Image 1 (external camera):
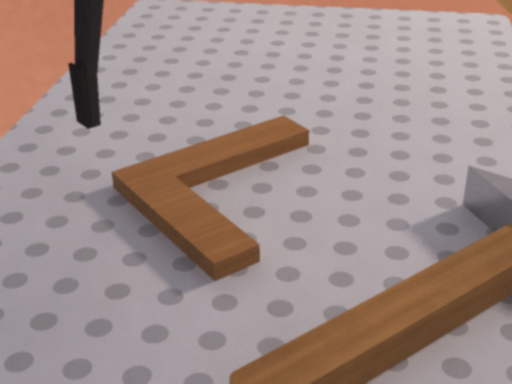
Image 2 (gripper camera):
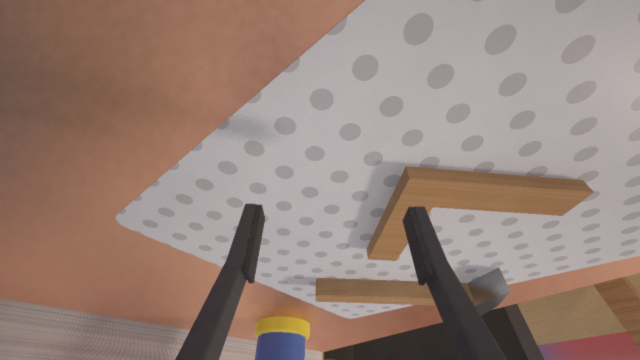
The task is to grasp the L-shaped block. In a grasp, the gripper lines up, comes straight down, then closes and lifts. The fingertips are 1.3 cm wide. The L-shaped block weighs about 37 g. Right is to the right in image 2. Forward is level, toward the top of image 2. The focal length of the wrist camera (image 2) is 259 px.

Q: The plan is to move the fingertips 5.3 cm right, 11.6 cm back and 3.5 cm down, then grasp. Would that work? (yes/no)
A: yes
